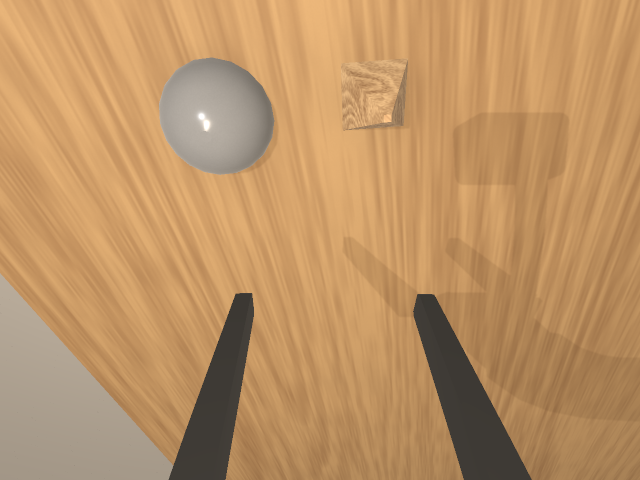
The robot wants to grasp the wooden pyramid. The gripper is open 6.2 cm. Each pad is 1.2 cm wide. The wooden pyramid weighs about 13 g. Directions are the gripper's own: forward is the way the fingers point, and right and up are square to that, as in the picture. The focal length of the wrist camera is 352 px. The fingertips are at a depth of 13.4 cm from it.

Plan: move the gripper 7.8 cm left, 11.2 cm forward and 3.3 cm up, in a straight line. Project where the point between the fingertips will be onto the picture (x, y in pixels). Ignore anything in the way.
[193, 124]

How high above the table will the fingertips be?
0.3 cm

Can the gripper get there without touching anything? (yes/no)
no

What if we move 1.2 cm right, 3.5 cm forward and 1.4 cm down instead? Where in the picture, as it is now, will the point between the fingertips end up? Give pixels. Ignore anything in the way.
[354, 271]

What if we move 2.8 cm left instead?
[261, 302]

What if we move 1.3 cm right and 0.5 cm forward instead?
[367, 293]

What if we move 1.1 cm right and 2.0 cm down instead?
[359, 337]
